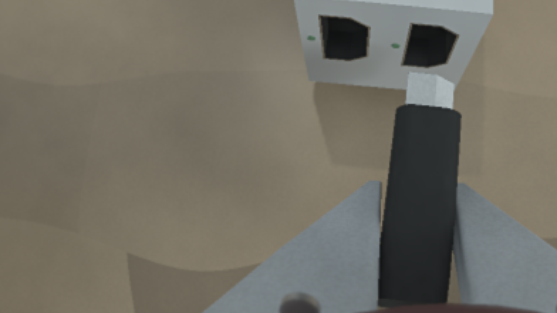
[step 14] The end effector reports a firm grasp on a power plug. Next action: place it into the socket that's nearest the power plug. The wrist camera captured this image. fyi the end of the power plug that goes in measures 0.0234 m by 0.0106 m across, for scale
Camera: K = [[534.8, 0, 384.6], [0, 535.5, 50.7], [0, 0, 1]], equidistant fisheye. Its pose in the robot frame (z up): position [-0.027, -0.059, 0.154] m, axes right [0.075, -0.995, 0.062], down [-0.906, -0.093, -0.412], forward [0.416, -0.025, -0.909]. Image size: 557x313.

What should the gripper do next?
Swing the power plug's rear end 2° to the right and 7° further from the camera, pivoting on its tip. Turn it 3° clockwise, as seen from its rear end. Move the power plug 4 mm nearer to the camera. Then guide it straight in.
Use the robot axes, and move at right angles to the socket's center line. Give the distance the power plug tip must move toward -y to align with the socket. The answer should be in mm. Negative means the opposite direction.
-1
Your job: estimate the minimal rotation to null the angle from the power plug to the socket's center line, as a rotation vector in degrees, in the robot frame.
[0, -7, 3]
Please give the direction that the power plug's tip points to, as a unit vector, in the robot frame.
[0.99, -0.05, -0.11]
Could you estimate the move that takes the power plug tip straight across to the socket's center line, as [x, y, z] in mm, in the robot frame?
[0.0, 0.6, 4.1]
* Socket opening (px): (429, 48)
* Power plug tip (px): (427, 96)
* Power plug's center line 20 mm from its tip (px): (420, 174)
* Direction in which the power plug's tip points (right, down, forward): [0.11, -0.85, 0.52]
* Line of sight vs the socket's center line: 65°
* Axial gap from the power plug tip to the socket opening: 11 mm
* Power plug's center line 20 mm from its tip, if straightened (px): (424, 177)
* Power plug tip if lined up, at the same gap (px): (427, 90)
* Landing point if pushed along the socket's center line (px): (429, 55)
